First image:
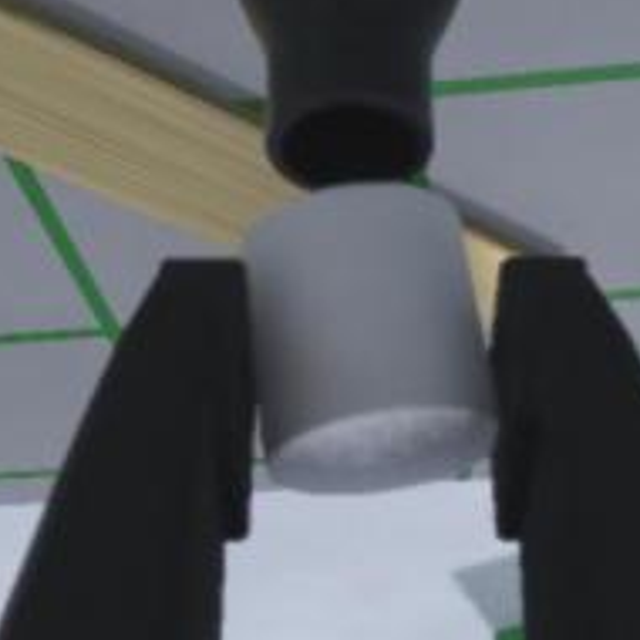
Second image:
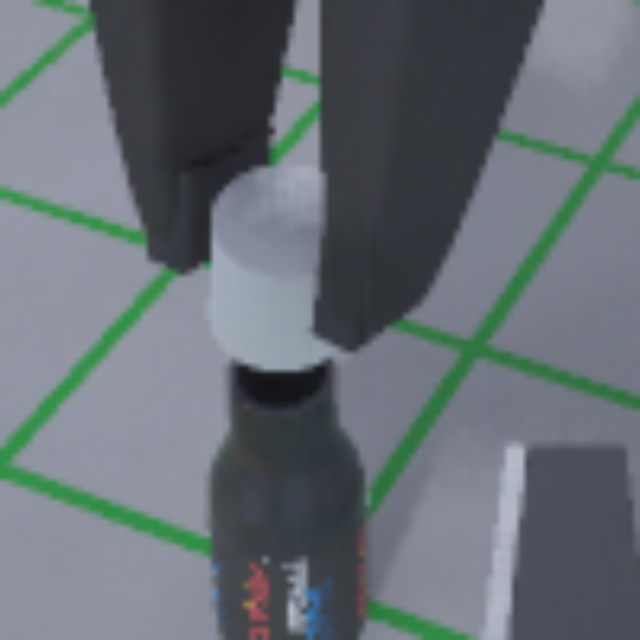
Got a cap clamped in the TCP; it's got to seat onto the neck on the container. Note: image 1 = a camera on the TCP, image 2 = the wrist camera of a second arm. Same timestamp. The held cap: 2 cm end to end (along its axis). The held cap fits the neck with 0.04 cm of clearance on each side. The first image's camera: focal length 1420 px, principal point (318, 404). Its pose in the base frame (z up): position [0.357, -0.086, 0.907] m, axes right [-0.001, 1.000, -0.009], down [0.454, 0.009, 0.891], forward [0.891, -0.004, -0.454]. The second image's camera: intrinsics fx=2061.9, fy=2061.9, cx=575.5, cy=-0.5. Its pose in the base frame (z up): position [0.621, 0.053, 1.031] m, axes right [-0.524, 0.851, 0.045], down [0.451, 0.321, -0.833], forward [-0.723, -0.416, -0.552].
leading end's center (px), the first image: (348, 240)
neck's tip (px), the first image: (349, 150)
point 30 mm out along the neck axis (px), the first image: (349, 455)
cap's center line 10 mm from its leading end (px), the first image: (366, 346)
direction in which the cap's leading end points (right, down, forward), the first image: [-0.14, -0.92, 0.37]
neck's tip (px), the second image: (281, 373)
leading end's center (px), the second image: (281, 315)
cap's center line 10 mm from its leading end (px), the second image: (283, 267)
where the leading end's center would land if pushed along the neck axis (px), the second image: (284, 369)
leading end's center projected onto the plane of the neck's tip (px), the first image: (348, 145)
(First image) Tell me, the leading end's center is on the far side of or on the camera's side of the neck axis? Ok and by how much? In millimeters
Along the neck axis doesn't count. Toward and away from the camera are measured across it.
0.7 mm to the camera's side
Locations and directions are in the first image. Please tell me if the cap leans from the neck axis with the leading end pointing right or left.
left
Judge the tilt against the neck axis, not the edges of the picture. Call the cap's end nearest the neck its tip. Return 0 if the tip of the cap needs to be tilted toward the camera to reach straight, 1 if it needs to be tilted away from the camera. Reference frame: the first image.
1
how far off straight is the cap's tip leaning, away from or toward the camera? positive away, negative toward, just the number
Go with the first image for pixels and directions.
-5°
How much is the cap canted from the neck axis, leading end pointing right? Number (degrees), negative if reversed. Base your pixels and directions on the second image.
-3
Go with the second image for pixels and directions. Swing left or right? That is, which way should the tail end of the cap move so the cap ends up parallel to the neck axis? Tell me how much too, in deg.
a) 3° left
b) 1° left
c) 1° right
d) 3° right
a
